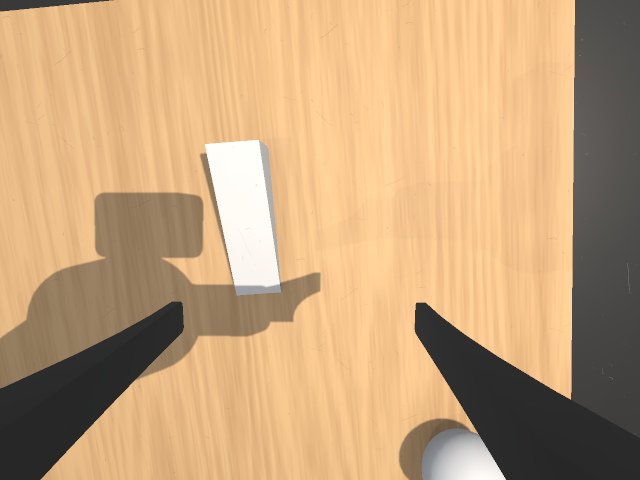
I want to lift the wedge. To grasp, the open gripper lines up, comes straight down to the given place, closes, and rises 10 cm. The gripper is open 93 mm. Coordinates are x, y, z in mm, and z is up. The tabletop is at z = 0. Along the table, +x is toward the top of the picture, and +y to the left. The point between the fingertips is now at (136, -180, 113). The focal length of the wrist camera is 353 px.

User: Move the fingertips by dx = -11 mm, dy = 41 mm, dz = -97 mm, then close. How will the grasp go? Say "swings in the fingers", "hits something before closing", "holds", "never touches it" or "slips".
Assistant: never touches it

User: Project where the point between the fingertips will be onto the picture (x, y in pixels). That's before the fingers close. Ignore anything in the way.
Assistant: (249, 281)

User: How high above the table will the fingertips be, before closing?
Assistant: 16 mm

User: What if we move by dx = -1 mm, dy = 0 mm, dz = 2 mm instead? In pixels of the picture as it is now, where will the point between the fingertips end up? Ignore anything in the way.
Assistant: (298, 320)

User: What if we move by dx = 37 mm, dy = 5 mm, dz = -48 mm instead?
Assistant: (294, 215)
